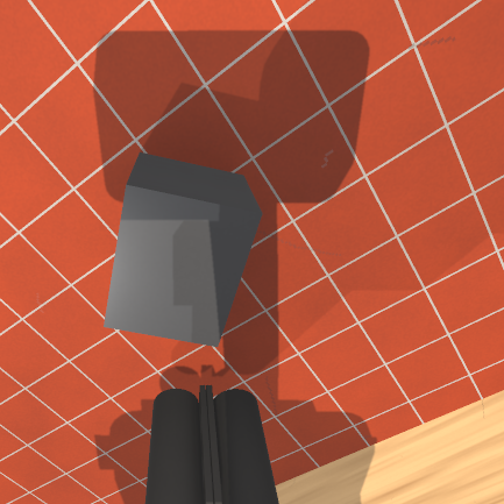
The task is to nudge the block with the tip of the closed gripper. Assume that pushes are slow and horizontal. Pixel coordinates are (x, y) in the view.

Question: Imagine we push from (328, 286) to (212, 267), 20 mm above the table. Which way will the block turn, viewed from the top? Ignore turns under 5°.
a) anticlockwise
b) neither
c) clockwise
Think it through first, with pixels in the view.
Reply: In the view, it goes mostly left.
The center of mass is at (177, 246). Projected to the push's height, it's at (177, 261).
The push's line passes through the center of mass.
Pushing left, through the center of mass, slides it with almost no turn.
Answer: b
